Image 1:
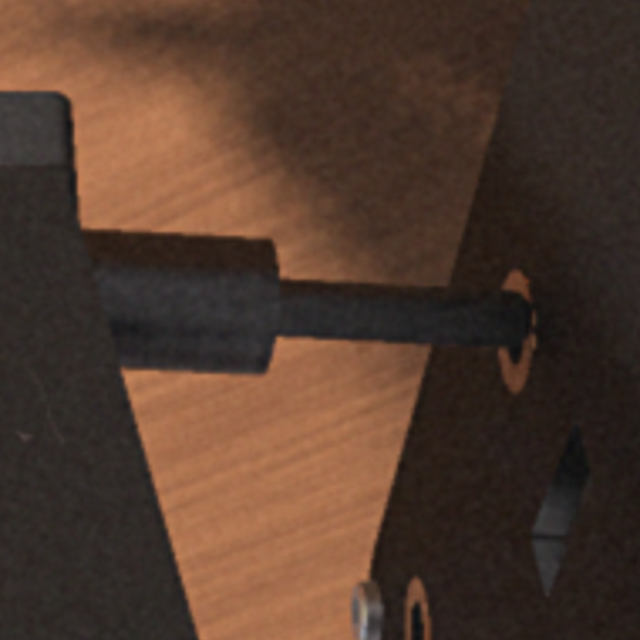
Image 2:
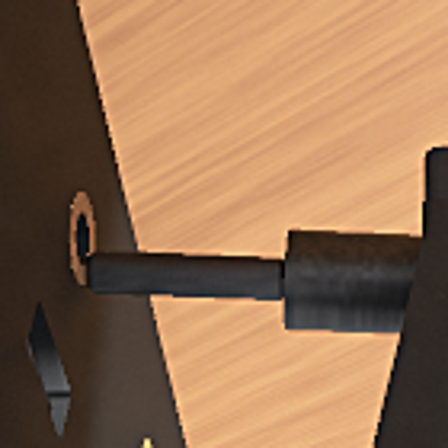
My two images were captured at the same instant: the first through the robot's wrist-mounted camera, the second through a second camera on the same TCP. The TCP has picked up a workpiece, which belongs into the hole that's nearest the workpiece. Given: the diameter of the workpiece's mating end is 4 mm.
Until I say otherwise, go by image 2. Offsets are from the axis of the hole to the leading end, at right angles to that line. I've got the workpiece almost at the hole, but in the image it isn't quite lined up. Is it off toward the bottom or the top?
bottom
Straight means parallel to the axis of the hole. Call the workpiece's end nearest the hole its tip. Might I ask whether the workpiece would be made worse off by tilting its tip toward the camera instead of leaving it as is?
Yes
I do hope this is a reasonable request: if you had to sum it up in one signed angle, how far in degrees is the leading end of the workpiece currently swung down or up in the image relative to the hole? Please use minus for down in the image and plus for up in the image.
+2°
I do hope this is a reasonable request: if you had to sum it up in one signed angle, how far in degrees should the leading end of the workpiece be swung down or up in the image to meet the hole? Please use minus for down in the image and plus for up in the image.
-2°
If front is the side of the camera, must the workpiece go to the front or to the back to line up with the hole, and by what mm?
To the front, 1.0 mm.
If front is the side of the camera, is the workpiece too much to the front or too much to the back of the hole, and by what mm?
Too much to the back, 1.0 mm.
